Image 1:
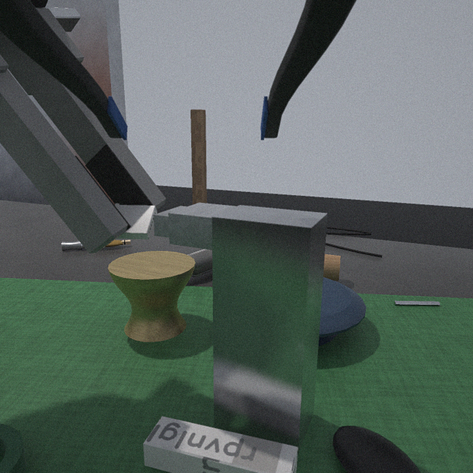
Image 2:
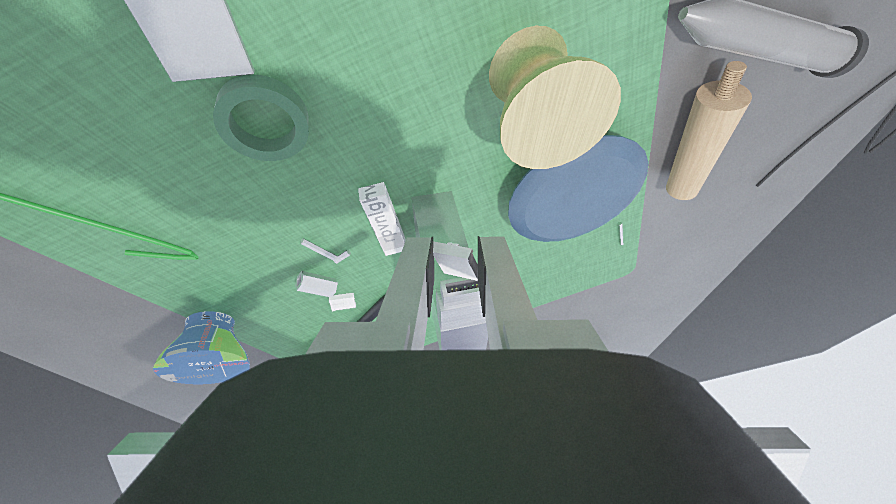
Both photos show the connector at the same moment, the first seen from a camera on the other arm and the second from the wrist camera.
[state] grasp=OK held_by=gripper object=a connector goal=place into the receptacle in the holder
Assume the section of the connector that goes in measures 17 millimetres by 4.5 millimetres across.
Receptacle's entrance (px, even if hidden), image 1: (168, 220)
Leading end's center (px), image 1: (152, 222)
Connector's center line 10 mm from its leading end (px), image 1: (131, 221)
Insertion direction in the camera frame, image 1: [0.91, 0.12, -0.40]
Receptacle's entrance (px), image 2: (464, 285)
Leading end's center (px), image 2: (462, 273)
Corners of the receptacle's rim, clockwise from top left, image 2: (445, 283), (481, 277), (484, 286), (447, 293)
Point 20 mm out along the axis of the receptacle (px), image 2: (466, 260)
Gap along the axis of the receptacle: 8 mm
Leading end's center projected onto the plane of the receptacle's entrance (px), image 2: (462, 282)
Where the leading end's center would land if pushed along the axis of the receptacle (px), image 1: (167, 224)
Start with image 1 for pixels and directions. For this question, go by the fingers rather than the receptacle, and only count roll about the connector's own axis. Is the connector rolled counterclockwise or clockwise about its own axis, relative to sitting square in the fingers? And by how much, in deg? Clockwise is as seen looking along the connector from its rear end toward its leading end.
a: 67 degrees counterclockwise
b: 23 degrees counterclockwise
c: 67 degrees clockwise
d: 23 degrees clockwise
d
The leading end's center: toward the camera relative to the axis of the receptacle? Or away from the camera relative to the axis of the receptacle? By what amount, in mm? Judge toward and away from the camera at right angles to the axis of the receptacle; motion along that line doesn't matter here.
0 mm
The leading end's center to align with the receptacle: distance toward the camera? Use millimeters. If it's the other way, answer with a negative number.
0
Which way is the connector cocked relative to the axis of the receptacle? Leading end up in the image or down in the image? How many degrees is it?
6 degrees up
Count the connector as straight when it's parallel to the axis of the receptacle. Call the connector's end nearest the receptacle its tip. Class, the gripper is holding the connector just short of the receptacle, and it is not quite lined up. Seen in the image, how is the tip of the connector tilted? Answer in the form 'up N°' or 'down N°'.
up 6°
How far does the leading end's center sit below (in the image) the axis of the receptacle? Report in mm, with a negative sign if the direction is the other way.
2
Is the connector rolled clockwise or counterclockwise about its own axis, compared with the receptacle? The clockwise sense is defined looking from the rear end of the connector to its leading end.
Clockwise
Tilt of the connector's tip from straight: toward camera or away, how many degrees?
Away, 17°
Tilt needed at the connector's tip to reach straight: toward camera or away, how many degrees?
Toward, 17°
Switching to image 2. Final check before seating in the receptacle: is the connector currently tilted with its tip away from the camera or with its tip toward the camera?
It is tilted with its tip 4° away from the camera.
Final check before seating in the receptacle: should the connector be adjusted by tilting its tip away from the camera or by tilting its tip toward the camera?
It should be adjusted by tilting its tip 4° toward the camera.
